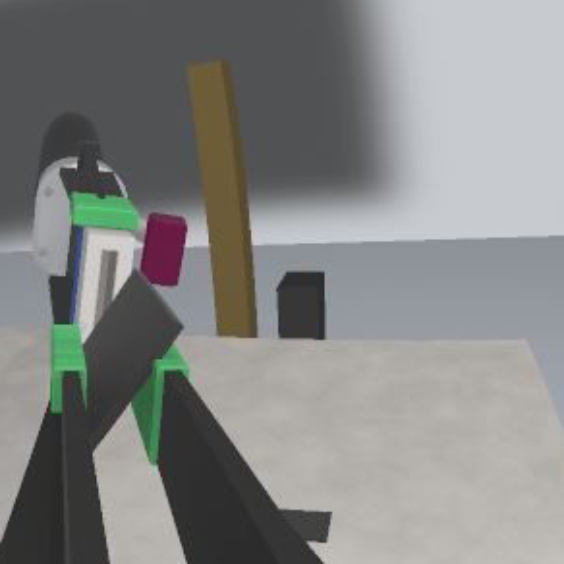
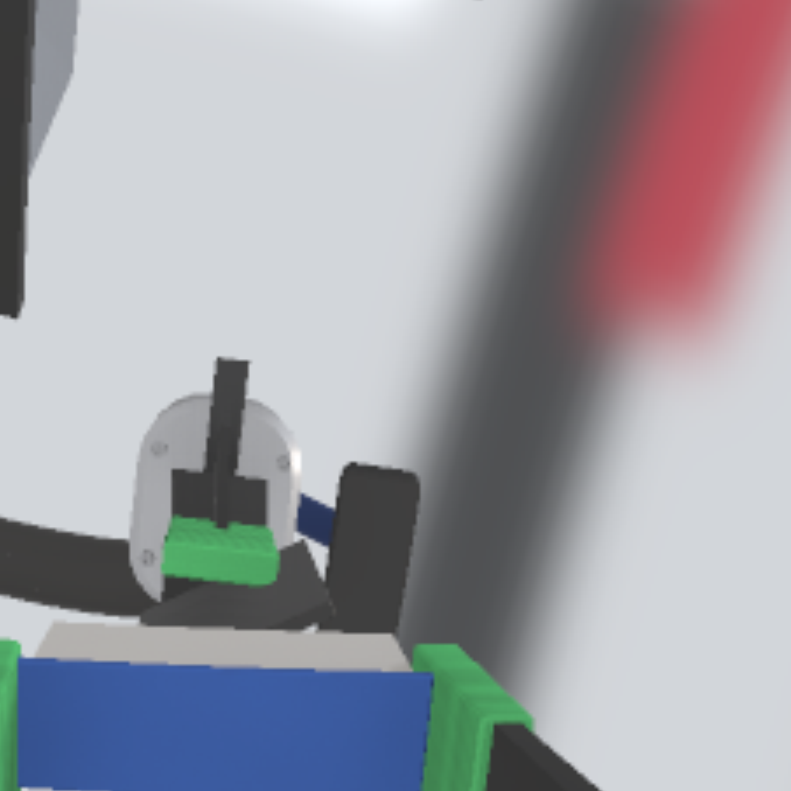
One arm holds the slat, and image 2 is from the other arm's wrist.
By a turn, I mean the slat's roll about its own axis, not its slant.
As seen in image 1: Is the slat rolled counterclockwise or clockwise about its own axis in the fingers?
clockwise
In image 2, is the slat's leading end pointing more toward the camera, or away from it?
toward
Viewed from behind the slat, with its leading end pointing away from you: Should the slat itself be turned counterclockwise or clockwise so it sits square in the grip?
counterclockwise
